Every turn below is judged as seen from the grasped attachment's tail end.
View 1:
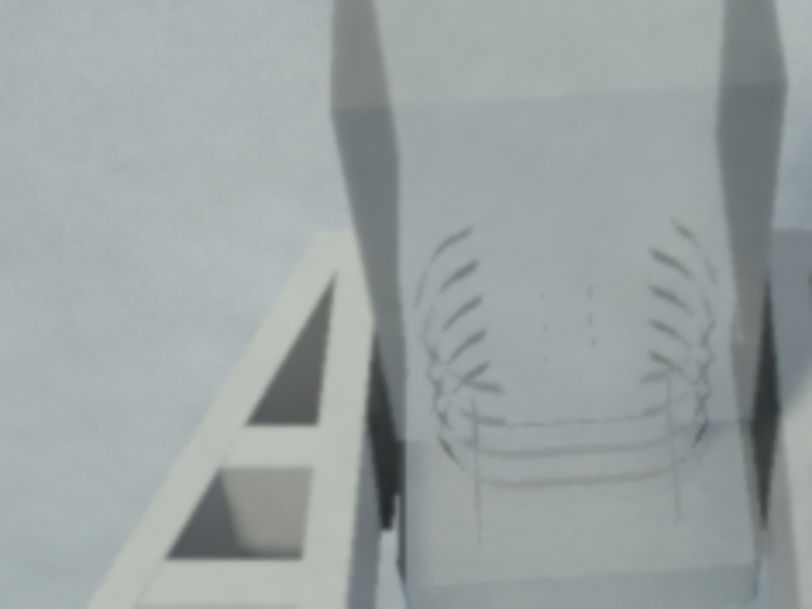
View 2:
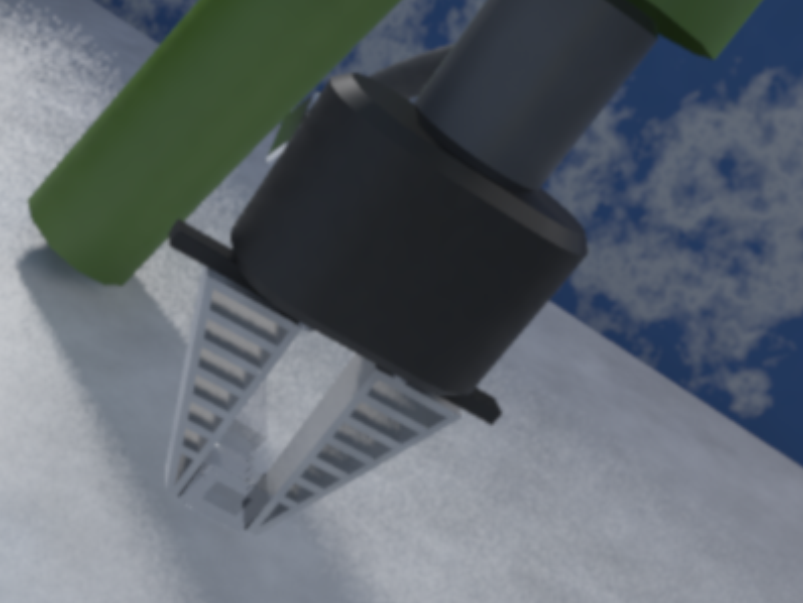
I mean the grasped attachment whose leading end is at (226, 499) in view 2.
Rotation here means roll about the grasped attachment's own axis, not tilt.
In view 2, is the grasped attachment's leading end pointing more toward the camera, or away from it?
Toward

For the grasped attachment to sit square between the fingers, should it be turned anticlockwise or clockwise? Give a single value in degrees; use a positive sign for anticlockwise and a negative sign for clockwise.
-3
